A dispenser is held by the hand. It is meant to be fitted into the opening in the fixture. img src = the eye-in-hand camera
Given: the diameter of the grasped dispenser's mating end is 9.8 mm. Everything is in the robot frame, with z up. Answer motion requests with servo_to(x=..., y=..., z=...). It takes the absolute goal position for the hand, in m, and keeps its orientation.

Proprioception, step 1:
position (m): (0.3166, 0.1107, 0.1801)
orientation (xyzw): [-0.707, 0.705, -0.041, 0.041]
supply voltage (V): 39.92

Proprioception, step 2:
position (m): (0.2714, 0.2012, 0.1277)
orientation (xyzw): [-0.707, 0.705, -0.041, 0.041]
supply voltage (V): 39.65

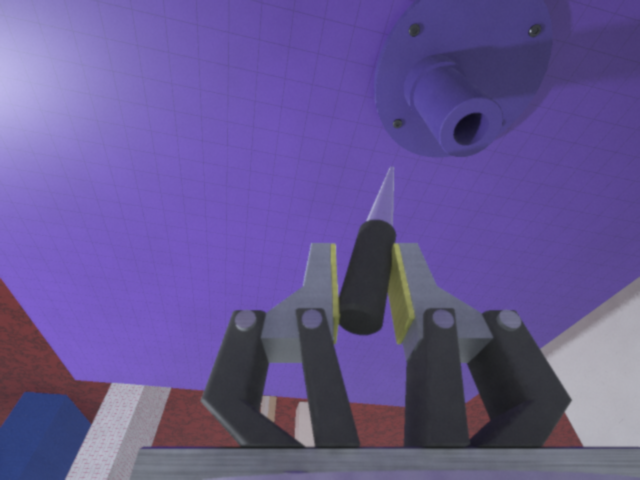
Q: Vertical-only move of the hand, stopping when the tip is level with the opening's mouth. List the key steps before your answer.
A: Now at (0.2714, 0.2012, 0.1277)
Move by (0.0000, 0.0000, -0.0035)
x: 0.2714 + 0.0000 = 0.2714
y: 0.2012 + 0.0000 = 0.2012
z: 0.1277 - 0.0035 = 0.1242
So: servo_to(x=0.2714, y=0.2012, z=0.1242)
